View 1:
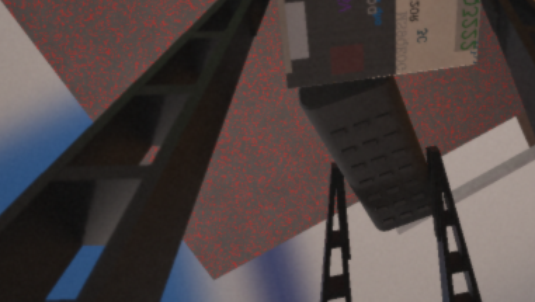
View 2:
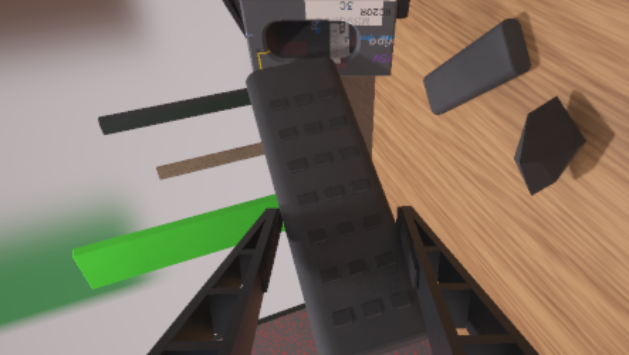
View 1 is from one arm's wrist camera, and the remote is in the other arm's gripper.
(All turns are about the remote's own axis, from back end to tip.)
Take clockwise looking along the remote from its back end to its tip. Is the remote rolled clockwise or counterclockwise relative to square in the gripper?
Clockwise
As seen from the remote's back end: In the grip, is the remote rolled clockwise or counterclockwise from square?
Clockwise
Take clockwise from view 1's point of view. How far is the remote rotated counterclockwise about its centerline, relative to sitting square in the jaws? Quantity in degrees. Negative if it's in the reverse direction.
1.7
